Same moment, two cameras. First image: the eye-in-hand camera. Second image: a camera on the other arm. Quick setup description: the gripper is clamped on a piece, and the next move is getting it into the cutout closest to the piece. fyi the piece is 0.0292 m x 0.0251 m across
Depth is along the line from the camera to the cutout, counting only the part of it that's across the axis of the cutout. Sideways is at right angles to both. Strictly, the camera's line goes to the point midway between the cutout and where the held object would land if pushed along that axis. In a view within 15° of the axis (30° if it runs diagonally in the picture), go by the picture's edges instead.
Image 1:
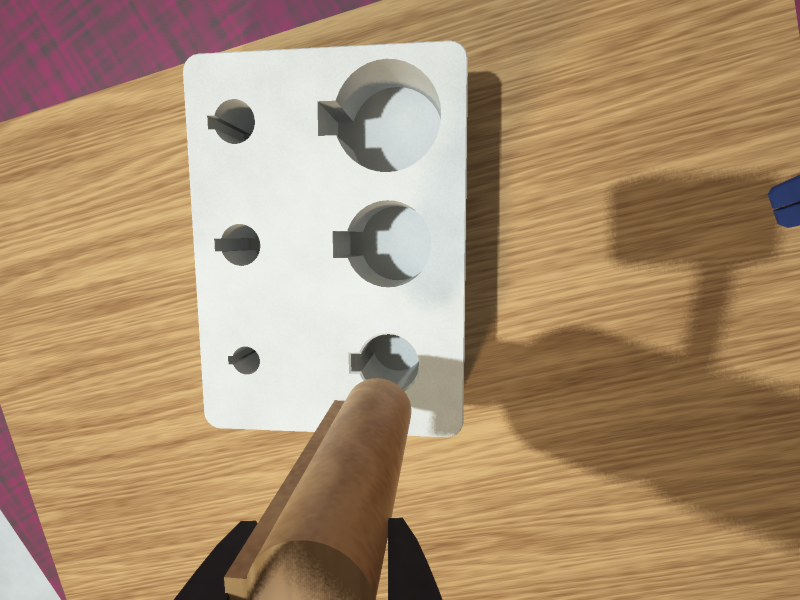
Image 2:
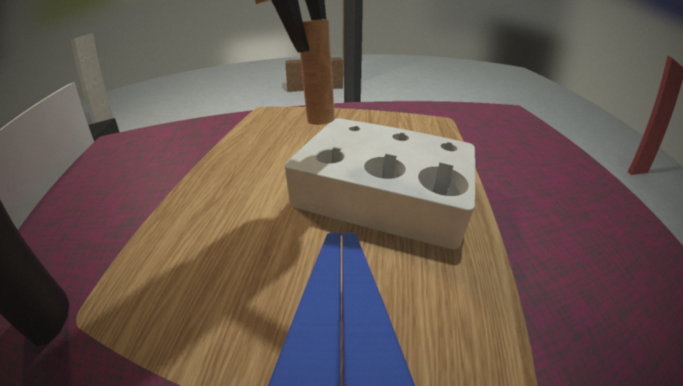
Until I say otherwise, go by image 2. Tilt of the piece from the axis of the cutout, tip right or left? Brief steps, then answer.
Tip at (321, 119)
50 mm back along its center line: (316, 64)
If it were straight, that would be at (319, 64)
The difference has a component of 2.8 px left
At about 1.21 px/mm, that's 2.8 / 1.21 = 2.3 mm
Its rear end leans asin(2.3 / 50) = 3° that way, so its tip points right
Final answer: Right
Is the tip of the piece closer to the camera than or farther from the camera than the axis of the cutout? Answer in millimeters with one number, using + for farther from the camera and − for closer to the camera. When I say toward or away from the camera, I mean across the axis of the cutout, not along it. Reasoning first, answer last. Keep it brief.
Image 2: tip at (321, 119), cutout at (330, 155)
Image 1: tip at (378, 410), cutout at (388, 363)
Let g be the gap along the axis, d the offset away from image 2's camera, and s the offset to the right in image 2
s ≈ -7.4 mm
In image 2 it looks 33.0 mm out along the axis: 0.87 g + 0.49 d + 0.01 s = 33.0
In image 1 it looks 4.2 mm across the axis (right is positive): -0.62 d - 0.79 s = 4.2
Solving: g = 36.5 mm, d = 2.7 mm
Final answer: 2.7
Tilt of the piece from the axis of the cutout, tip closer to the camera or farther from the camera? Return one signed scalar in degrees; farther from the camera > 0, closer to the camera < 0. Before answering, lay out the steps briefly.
If it were straight, the piece would be seen about 68° from end-on
It's seen about 69° from end-on
Its rear end leans 69 - 68 = 1° farther from the camera, so its tip points closer to the camera
Final answer: -1
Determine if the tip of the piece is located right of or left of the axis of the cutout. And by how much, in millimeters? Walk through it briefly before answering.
Tip at (321, 119), cutout at (330, 155)
Gap along the axis ≈ 36.5 mm
Pushed straight in, it lands at (322, 154)
Its miss has a component of 7.8 px left
Scale that way ≈ 1.05 px/mm
Offset = 7.8 / 1.05 = 7.4 mm
Final answer: Left, 7.4 mm
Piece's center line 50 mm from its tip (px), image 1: (350, 485)
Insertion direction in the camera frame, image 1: [0.11, -0.13, 0.99]
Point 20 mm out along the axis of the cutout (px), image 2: (329, 136)
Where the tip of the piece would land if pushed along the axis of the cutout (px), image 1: (390, 380)
